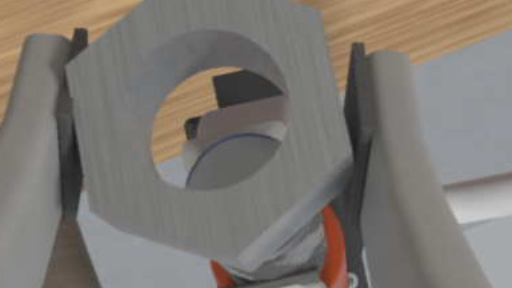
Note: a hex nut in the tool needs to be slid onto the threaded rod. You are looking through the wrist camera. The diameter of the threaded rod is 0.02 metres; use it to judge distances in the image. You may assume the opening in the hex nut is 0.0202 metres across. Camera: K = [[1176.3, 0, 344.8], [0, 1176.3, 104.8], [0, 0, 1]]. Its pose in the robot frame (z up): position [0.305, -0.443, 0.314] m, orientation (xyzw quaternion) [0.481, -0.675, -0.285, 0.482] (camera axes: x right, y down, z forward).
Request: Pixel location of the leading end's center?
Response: (225, 139)
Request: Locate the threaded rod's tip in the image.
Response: (248, 196)
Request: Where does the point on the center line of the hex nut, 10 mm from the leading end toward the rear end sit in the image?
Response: (214, 121)
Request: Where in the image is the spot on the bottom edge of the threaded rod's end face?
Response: (247, 259)
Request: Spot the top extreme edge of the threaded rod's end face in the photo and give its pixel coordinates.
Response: (250, 136)
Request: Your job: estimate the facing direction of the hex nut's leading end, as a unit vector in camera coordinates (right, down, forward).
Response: [0.03, 0.25, 0.97]
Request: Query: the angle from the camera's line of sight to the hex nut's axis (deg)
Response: 15
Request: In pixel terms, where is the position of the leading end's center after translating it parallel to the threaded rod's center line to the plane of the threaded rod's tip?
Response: (235, 159)
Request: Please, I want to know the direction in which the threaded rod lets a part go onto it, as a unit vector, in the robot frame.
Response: [-0.99, 0.00, -0.15]
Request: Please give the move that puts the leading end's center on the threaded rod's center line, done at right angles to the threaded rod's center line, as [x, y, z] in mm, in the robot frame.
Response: [-0.9, 0.2, 5.9]
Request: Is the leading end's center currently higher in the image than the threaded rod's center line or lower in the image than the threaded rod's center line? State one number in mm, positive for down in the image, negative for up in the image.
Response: -5.6
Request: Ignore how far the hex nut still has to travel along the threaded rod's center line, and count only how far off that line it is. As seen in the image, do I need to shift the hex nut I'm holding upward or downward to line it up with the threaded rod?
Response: downward
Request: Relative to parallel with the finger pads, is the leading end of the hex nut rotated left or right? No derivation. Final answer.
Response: Right
